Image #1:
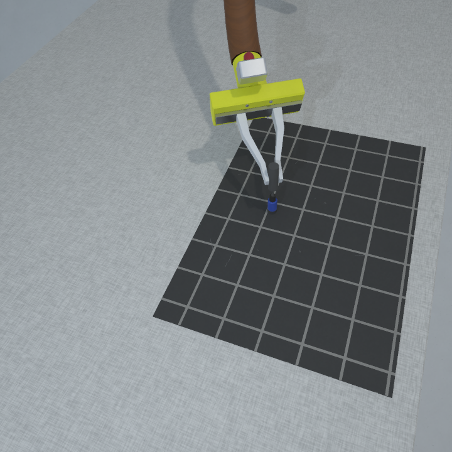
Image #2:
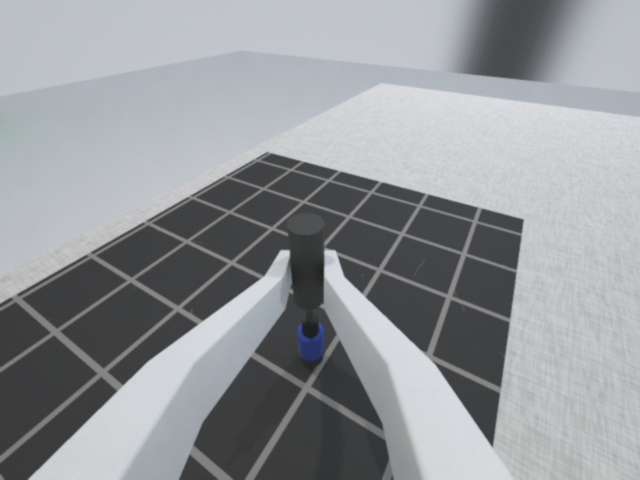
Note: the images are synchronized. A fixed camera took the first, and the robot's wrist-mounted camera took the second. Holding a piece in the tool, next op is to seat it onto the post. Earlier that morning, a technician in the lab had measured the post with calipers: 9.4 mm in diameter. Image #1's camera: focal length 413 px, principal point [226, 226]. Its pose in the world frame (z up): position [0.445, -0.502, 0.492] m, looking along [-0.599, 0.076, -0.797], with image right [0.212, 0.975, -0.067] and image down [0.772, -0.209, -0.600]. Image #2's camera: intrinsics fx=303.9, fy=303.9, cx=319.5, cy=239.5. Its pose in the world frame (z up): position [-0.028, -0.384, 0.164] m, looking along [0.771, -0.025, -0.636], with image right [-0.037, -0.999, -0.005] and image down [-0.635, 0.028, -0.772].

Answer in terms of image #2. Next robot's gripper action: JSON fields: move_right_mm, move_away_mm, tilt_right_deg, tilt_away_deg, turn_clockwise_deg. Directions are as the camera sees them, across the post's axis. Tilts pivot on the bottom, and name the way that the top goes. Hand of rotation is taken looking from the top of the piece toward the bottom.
{"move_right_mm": 0.0, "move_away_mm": 0.2, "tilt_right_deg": 0, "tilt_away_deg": 0, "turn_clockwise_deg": 0}
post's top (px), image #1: [272, 192]
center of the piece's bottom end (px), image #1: [272, 187]
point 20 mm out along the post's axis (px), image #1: [273, 182]
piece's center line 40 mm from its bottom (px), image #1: [273, 167]
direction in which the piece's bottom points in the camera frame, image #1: [0.07, 0.60, 0.80]
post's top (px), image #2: [309, 309]
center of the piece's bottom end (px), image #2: [308, 298]
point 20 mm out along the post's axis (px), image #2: [308, 281]
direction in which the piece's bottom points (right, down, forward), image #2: [0.00, 0.77, 0.64]
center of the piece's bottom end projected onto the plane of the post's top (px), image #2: [309, 310]
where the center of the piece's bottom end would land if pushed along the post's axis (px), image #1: [272, 192]
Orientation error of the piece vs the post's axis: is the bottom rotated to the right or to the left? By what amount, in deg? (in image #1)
0°
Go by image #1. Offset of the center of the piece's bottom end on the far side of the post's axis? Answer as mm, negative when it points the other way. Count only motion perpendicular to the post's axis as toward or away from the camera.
0.2
